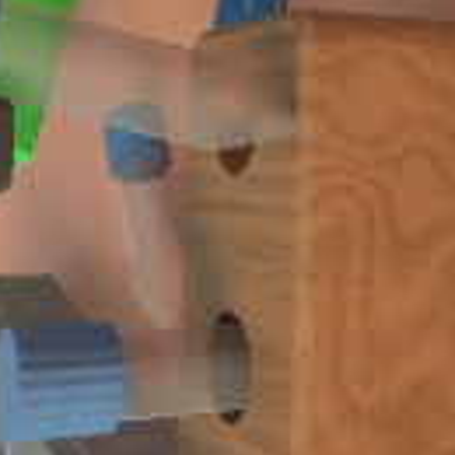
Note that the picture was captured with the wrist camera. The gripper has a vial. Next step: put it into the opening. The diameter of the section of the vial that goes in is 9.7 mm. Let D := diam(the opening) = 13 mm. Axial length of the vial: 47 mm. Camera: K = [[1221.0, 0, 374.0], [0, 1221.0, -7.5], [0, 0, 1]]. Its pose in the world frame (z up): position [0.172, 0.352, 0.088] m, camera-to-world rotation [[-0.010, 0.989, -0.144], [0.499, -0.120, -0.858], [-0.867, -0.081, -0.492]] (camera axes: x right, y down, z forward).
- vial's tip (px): [293, 124]
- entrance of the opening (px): [235, 121]
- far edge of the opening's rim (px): [214, 121]
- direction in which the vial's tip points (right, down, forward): [0.83, 0.28, 0.48]
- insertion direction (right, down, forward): [0.87, 0.08, 0.49]

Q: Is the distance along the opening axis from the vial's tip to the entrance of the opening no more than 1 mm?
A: yes
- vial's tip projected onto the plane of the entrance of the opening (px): [296, 124]

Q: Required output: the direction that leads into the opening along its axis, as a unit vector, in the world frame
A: [0.00, 0.00, -1.00]

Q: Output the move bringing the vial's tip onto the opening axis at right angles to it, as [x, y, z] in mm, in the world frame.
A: [-0.8, -16.8, 0.0]

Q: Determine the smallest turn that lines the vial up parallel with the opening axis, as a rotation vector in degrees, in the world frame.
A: [2, 12, 0]

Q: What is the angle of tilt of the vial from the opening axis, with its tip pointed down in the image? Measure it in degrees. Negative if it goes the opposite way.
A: 12

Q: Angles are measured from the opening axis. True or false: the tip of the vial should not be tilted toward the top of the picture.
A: False

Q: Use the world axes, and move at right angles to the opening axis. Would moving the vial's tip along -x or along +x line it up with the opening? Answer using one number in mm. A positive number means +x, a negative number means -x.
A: -1

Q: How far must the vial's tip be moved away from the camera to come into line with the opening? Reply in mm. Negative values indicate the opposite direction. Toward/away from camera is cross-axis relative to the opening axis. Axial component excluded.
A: 17

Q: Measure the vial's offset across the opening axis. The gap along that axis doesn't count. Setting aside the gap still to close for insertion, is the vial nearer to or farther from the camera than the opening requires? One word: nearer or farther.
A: nearer

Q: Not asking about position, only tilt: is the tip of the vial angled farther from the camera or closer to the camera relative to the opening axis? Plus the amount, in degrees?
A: 1° farther

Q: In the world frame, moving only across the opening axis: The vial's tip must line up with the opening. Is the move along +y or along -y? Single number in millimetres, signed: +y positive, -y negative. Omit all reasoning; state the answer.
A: -17
